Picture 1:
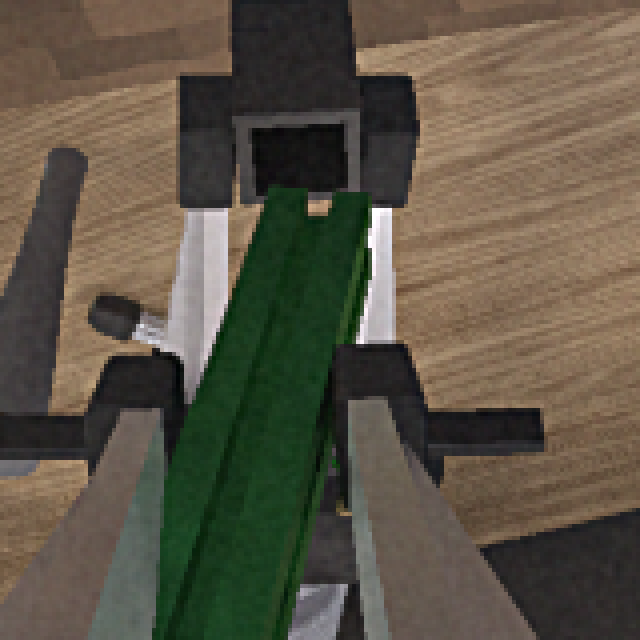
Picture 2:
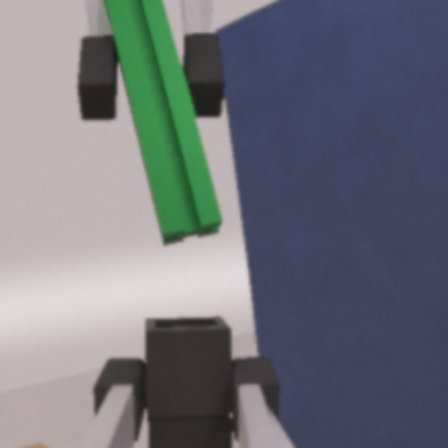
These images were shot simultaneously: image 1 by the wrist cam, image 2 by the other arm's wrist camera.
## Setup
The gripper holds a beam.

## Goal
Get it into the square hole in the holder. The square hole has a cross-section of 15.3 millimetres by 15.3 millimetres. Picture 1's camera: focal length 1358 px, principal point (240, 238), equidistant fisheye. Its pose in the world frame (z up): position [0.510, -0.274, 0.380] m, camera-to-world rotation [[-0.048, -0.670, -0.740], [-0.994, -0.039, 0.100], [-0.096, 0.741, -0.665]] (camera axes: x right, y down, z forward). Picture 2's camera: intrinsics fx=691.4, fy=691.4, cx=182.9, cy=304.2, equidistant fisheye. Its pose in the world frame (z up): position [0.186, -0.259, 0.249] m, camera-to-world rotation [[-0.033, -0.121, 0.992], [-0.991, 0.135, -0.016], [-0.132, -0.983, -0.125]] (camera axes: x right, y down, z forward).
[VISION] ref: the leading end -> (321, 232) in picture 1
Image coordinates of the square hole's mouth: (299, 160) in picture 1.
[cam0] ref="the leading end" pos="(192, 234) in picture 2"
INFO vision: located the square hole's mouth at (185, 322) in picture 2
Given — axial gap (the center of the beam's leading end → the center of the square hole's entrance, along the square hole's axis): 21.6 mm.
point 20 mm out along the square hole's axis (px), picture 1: (305, 251)
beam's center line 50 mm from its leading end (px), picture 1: (254, 465)
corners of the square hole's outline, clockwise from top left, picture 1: (249, 128), (346, 122), (347, 190), (255, 195)
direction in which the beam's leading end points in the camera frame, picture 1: [0.21, -0.56, 0.80]
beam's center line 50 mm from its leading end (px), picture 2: (147, 61)
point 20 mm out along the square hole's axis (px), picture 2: (184, 241)
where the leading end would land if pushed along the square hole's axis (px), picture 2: (193, 318)
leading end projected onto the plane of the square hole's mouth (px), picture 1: (313, 132)

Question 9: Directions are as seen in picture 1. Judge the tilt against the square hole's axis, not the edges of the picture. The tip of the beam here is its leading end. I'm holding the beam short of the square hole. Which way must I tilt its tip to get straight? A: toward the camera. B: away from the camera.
A

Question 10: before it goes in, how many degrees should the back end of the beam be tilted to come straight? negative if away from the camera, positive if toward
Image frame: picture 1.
-13.7°

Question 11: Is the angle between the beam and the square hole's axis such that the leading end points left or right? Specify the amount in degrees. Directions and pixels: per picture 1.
right, 11.7°

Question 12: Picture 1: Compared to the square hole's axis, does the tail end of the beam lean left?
yes

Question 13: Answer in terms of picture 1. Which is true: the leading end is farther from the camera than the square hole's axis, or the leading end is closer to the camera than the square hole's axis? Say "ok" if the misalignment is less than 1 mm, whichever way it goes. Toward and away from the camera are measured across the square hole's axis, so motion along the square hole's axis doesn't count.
closer

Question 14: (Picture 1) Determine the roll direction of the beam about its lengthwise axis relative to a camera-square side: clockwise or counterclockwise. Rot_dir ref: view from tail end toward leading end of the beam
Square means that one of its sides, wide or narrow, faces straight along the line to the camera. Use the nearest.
counterclockwise

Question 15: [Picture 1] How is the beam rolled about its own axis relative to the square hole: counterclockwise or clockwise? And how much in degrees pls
counterclockwise, 0.2°

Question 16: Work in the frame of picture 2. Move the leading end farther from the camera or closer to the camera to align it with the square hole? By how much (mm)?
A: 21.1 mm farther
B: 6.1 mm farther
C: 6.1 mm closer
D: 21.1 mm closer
C

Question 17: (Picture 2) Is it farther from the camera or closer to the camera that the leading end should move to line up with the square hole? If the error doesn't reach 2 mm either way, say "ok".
closer

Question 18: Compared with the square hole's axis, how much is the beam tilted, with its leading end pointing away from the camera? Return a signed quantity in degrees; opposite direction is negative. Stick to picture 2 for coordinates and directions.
-12.8

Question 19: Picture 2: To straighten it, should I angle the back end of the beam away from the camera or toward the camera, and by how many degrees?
Toward the camera, 12.8 degrees
